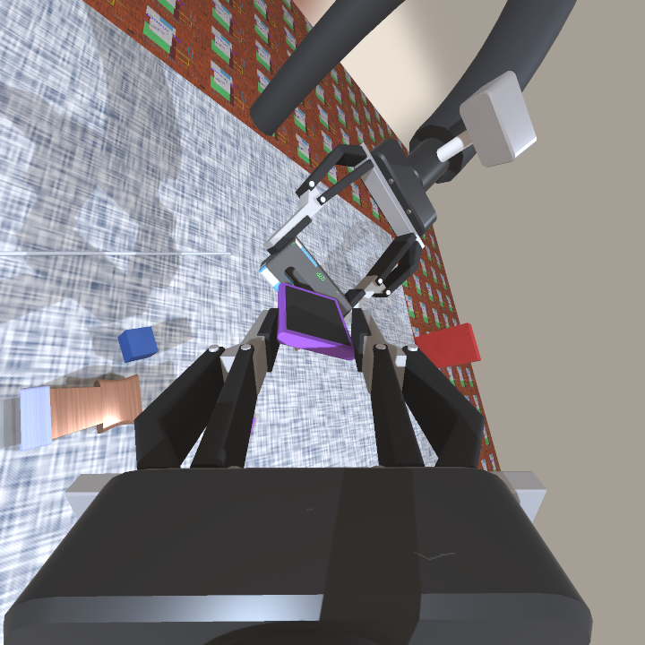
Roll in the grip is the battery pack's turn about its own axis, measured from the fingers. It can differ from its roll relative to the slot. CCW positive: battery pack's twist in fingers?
-22.1°
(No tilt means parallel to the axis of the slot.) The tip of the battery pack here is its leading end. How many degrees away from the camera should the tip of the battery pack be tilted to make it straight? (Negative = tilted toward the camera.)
7.6°
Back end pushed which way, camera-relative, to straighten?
Toward the camera.
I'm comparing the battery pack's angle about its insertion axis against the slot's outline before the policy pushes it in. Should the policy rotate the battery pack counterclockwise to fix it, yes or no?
No.
